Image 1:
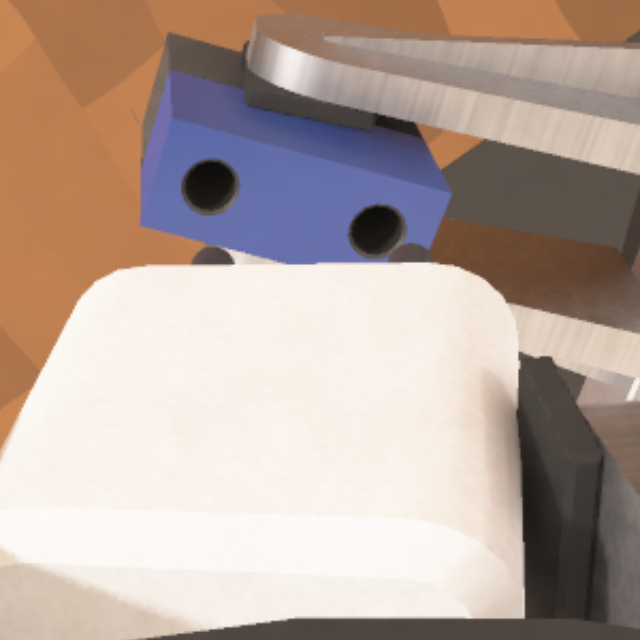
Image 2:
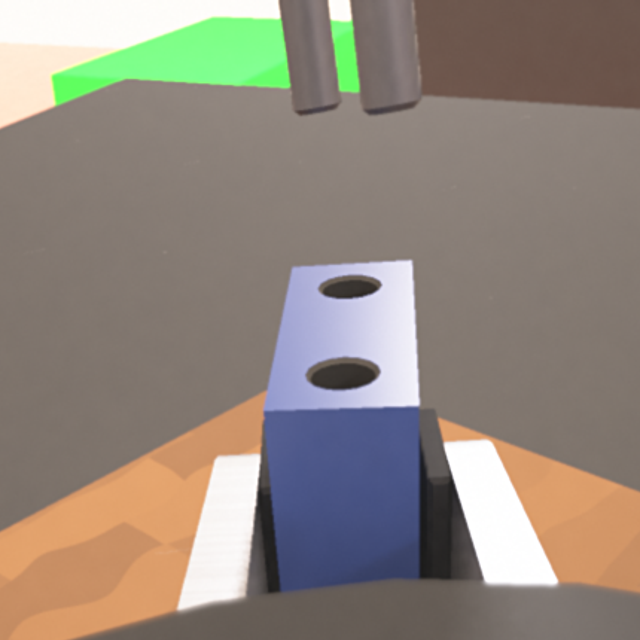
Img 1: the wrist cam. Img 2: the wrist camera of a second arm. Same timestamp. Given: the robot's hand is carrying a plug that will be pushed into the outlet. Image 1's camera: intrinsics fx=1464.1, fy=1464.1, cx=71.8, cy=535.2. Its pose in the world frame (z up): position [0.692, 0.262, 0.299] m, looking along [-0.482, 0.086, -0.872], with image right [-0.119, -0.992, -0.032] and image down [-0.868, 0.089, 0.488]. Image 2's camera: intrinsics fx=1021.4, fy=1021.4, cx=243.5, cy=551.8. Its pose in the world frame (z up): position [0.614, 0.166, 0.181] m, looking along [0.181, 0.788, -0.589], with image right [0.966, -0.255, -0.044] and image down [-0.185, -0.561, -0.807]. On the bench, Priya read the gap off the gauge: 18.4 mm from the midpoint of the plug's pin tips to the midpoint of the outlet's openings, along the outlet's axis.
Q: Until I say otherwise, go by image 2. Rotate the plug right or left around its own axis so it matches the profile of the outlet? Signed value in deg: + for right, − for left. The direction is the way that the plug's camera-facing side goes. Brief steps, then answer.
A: Across its tip, its midline runs from [326, 116] to [375, 106]
Matched to the outlet, that would run from [325, 116] to [377, 107]
So it's rolled about 21° right
=> -21
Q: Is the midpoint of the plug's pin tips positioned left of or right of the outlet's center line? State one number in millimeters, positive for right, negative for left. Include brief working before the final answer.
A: Tip at [351, 111], outlet at [346, 326]
Gap along the axis ≈ 18.4 mm
Pushed straight in, it lands at [358, 324]
Its miss has a component of 12.2 px right
Scale that way ≈ 11.03 px/mm
Offset = 12.2 / 11.03 = 1.1 mm
=> 1.1
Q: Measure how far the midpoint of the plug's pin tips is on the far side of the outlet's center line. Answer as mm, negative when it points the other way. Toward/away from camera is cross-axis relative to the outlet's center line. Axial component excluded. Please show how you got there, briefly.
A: Image 2: tip at [351, 111], outlet at [346, 326]
Image 1: tip at [310, 263], outlet at [294, 209]
Let g be the gap along the axis, d the offset away from image 2's camera, and s the offset to the right in image 2
s ≈ 1.1 mm
In image 2 it looks 16.9 mm out along the axis: 0.92 g + 0.4 d = 16.9
In image 1 it looks 0.3 mm across the axis (right is positive): -0.87 d + 0.49 s = 0.3
Solving: g = 18.3 mm, d = 0.3 mm
=> 0.3
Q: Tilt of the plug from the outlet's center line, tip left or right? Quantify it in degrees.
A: right, 5 degrees
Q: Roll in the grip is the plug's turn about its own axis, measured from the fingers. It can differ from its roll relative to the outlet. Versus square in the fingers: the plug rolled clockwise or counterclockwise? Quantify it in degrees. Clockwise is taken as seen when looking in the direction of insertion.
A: 0 degrees
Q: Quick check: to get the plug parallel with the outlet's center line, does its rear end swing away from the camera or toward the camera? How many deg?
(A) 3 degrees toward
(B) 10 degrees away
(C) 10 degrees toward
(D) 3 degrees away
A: C
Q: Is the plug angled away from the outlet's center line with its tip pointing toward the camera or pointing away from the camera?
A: toward
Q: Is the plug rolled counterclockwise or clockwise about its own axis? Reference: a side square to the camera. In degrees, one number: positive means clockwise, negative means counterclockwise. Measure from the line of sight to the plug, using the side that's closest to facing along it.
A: -18
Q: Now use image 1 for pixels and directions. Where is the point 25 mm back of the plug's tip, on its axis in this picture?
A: [280, 387]
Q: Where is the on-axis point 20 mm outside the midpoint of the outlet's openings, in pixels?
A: [311, 281]
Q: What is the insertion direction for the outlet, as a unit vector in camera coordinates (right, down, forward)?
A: [0.05, -0.53, 0.84]
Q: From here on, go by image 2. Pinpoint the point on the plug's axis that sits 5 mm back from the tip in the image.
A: [343, 43]
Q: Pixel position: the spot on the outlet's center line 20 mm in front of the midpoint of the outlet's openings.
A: [336, 92]
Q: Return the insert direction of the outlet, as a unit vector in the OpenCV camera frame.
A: [0.10, 0.81, 0.58]
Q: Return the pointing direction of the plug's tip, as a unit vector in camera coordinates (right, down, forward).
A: [0.17, 0.89, 0.42]
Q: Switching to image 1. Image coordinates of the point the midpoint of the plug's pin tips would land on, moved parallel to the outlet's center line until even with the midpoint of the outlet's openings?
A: [295, 199]
